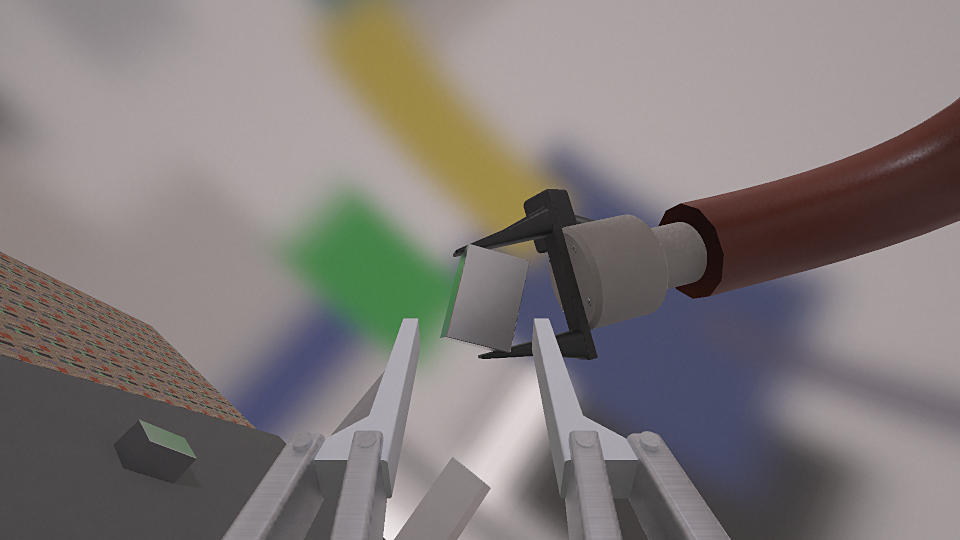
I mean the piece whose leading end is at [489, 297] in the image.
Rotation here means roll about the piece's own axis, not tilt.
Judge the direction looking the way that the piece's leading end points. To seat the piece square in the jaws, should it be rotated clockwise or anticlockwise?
clockwise

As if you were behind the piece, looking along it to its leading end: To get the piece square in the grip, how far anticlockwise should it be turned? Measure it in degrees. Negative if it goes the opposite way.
-28

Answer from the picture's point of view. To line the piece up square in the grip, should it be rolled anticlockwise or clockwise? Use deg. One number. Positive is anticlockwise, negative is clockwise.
28
